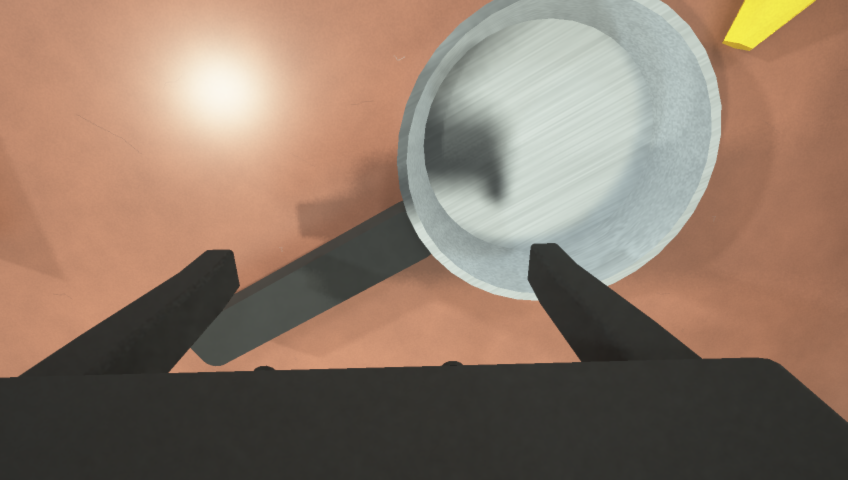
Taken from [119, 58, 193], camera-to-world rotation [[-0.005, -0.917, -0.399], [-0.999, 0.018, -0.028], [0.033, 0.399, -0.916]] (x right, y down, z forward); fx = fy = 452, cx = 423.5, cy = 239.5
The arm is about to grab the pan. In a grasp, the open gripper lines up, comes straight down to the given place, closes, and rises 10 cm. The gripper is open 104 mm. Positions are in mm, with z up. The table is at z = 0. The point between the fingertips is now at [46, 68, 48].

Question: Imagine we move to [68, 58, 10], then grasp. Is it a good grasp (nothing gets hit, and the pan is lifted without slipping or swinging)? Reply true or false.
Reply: false

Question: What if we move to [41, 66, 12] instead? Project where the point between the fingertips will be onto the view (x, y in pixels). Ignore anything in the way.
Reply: [393, 239]
